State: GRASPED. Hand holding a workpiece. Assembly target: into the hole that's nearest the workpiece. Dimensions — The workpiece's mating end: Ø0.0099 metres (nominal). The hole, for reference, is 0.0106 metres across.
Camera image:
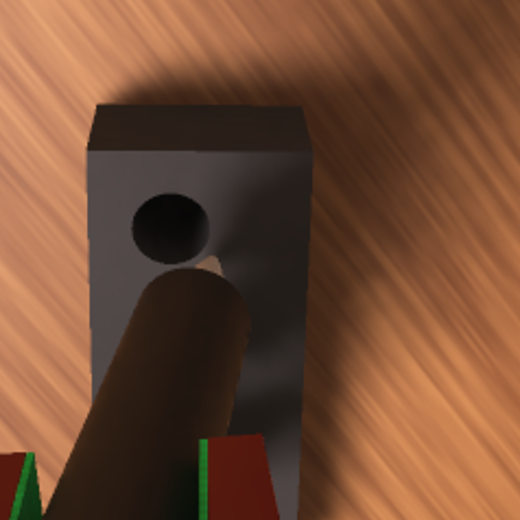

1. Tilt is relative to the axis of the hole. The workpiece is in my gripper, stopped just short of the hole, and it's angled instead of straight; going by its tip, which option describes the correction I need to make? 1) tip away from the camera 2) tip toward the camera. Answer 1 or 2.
2
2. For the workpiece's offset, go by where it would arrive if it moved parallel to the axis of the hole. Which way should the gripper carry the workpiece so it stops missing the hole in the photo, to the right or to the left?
It should carry it to the left.
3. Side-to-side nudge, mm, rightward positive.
-5.6 mm
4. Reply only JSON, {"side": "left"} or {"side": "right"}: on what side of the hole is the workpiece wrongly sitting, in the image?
{"side": "right"}
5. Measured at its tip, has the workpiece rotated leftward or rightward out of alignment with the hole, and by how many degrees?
Rightward, 9°
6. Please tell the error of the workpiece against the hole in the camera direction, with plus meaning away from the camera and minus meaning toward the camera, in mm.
+4.3 mm
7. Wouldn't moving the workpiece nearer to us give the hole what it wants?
Yes
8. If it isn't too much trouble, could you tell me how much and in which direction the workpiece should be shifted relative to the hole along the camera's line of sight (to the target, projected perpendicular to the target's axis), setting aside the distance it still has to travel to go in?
4.3 mm toward the camera
